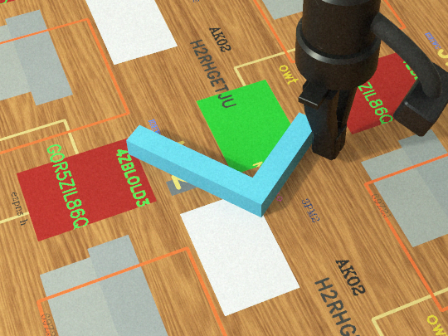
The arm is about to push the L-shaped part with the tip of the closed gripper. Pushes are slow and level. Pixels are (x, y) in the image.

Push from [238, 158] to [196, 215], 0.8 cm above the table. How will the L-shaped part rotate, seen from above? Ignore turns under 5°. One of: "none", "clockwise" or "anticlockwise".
none
